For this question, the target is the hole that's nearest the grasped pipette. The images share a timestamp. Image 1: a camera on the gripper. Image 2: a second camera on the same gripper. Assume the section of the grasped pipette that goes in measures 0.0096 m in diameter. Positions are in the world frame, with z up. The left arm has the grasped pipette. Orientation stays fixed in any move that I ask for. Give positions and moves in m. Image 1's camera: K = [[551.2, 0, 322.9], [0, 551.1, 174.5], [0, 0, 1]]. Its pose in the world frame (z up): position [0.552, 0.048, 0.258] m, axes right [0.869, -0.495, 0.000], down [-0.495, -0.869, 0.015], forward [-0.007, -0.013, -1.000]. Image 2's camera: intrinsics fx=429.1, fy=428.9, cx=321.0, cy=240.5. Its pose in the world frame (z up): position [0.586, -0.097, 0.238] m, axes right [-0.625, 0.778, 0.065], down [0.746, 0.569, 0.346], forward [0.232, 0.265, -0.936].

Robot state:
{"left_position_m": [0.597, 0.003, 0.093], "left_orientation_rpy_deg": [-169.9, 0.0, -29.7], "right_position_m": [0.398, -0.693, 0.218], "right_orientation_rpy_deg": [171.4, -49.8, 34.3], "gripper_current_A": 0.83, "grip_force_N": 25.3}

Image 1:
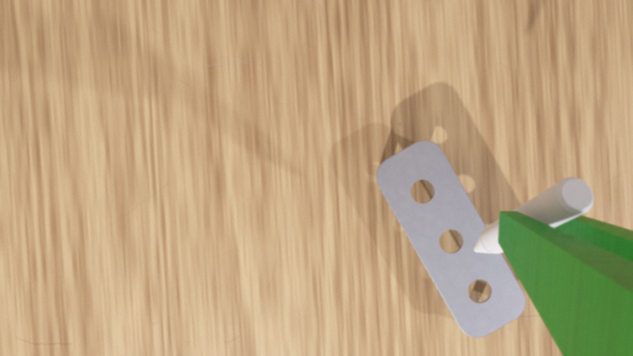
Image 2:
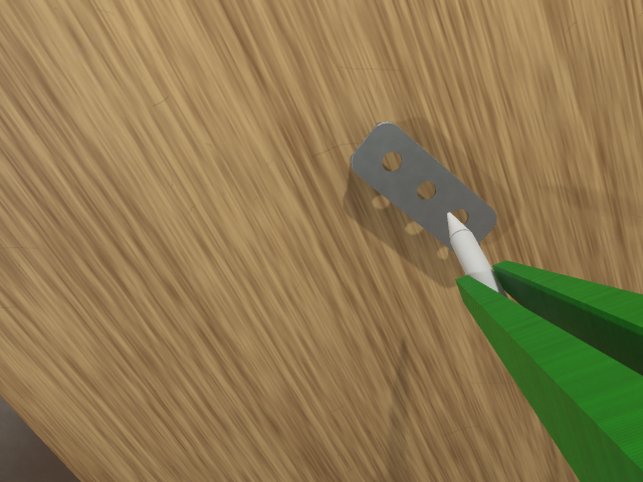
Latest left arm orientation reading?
[-169.9, 0.0, -29.7]
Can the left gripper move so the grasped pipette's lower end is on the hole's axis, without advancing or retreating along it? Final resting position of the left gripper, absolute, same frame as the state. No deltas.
[0.595, 0.002, 0.093]
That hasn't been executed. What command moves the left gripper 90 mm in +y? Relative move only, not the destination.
[0.000, 0.090, 0.000]
